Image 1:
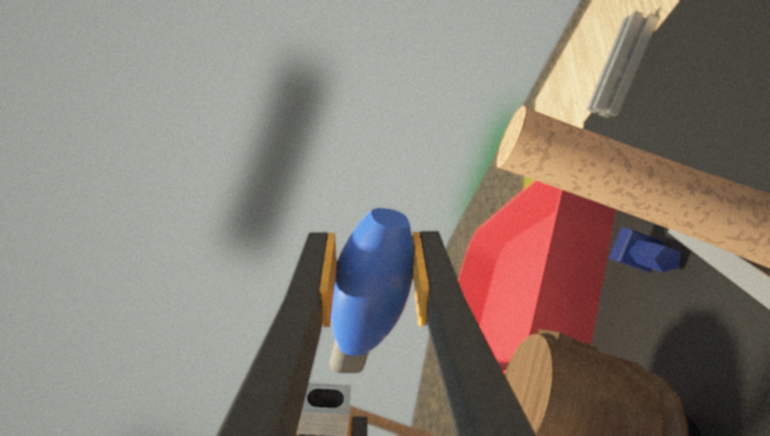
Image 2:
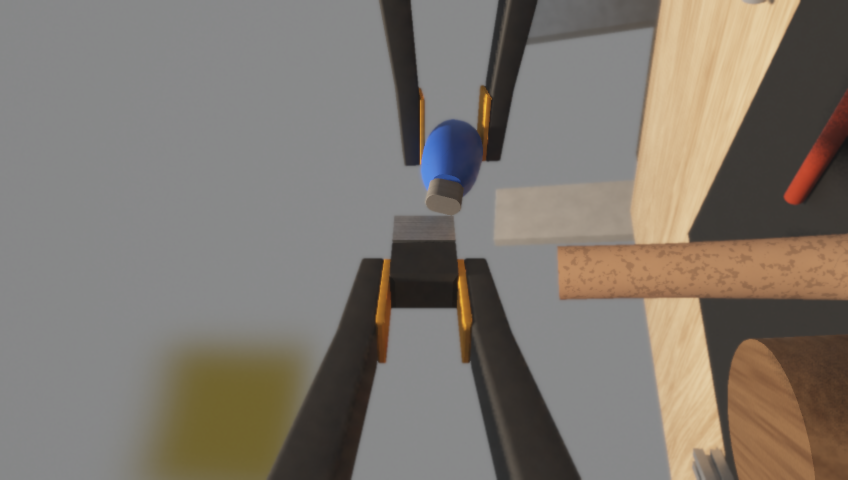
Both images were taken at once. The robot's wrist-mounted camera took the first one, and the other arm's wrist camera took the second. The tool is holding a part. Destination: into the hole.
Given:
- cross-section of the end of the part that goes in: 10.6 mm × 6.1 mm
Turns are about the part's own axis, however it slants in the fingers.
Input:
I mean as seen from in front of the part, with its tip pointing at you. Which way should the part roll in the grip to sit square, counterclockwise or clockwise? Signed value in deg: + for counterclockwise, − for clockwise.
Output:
11
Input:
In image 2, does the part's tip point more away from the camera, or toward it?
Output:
toward
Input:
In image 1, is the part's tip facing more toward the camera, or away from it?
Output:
away
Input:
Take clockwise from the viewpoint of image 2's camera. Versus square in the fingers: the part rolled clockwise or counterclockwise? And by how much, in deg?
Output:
11° clockwise
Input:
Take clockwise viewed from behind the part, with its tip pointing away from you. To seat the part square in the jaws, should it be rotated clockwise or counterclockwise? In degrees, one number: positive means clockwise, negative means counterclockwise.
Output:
11
